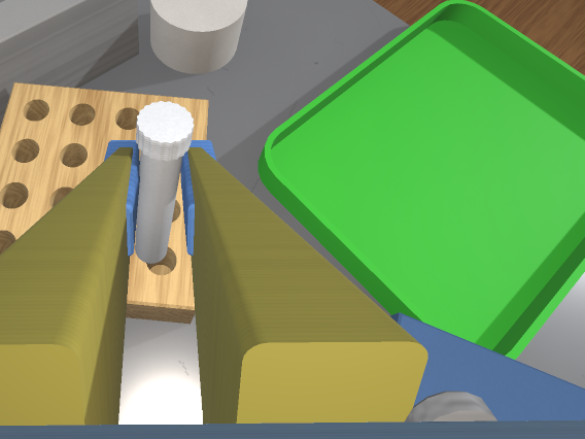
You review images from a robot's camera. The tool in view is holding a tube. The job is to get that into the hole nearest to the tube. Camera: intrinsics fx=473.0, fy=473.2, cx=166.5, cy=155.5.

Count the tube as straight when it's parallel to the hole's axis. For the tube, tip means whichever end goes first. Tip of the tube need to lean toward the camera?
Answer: No
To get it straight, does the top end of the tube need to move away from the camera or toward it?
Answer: Toward
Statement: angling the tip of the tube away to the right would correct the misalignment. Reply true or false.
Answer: true
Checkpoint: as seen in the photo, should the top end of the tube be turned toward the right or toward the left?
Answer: left
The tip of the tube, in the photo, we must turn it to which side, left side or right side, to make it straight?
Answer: right
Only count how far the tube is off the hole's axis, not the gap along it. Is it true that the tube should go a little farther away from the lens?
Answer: Yes
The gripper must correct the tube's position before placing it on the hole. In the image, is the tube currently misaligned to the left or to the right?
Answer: To the left
